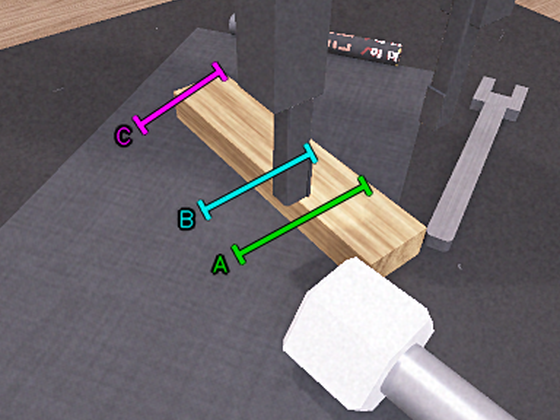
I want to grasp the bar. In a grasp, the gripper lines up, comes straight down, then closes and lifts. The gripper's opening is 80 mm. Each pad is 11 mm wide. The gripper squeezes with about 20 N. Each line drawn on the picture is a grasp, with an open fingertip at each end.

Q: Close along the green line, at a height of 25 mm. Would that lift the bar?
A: No.
